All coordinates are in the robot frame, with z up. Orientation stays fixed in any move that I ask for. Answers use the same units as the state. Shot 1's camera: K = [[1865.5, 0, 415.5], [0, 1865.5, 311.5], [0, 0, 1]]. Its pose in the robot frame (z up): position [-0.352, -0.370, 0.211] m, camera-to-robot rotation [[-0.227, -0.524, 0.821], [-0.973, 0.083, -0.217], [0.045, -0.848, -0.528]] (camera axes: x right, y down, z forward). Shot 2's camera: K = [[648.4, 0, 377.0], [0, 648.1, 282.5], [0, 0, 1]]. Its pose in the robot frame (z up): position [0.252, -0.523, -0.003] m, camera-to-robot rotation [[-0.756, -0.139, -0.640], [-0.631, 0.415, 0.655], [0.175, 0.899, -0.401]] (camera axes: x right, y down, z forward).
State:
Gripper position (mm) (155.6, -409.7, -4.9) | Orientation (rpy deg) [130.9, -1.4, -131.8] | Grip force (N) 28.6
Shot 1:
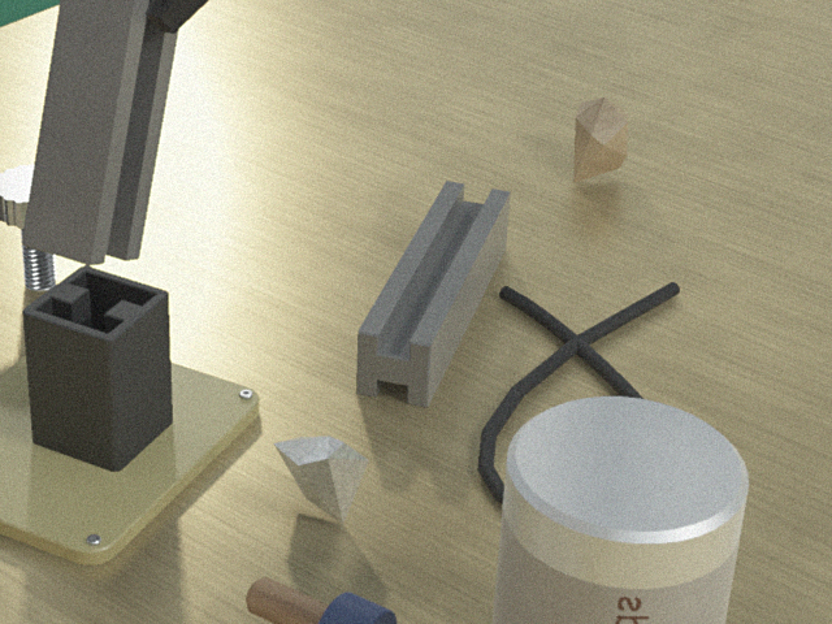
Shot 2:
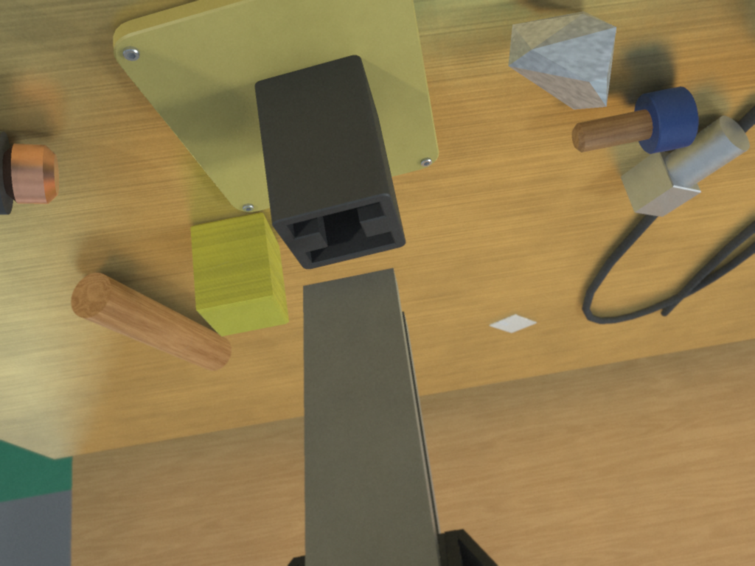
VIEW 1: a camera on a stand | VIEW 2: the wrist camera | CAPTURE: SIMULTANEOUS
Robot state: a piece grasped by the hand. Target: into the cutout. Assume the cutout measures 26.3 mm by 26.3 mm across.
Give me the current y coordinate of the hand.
-409.7

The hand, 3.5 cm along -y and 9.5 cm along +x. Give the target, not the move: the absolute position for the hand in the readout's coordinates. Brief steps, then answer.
Now at (155.6, -409.7, -4.9)
Move by (95.0, -35.0, 0.0)
x: 155.6 + 95.0 = 250.6
y: -409.7 - 35.0 = -444.7
z: -4.9 + 0.0 = -4.9
Answer: (250.6, -444.7, -4.9)

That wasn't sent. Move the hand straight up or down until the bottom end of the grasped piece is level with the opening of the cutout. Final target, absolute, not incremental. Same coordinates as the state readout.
(155.6, -409.7, -24.9)

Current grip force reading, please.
28.6 N
